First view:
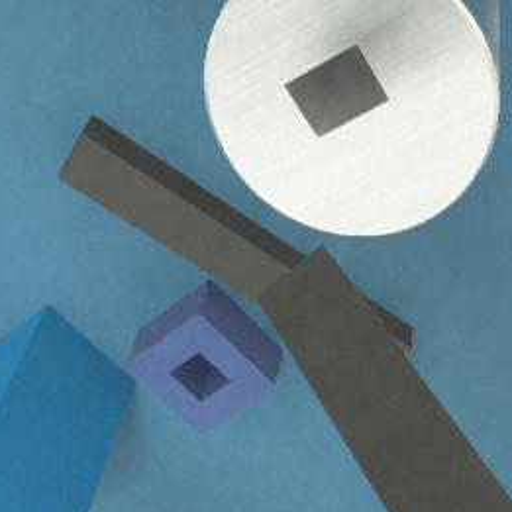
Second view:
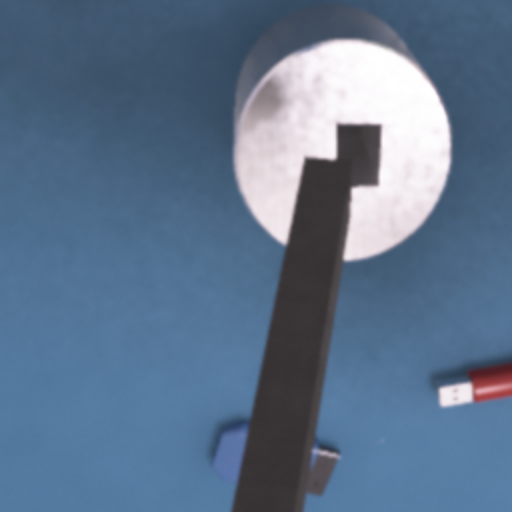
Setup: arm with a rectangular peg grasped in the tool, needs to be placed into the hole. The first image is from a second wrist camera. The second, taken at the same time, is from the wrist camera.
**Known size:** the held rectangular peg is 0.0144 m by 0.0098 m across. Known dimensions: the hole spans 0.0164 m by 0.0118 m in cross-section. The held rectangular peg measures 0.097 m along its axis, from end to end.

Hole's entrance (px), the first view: [336, 92]
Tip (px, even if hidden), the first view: [303, 288]
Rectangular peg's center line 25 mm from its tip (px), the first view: [356, 366]
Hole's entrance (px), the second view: [358, 156]
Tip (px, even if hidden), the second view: [328, 184]
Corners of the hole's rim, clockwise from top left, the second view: [336, 123], [382, 122], [379, 187], [335, 187]
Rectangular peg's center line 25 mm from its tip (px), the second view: [312, 274]
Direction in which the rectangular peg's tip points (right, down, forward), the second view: [0.13, -0.86, 0.49]
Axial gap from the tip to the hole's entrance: 46 mm
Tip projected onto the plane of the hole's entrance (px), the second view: [314, 122]
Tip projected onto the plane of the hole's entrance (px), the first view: [331, 162]
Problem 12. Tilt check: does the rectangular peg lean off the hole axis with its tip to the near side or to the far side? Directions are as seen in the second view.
Near side
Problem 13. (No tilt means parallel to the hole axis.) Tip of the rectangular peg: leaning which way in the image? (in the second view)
Right
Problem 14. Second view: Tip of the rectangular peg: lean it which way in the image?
Left
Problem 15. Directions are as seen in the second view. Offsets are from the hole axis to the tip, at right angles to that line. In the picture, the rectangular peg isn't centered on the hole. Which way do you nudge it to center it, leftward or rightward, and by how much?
Rightward, 8 mm
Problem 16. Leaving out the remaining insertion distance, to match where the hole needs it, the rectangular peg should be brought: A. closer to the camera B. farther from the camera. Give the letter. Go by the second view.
B
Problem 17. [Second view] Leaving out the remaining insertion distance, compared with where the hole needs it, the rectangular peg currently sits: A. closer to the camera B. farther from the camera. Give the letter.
A
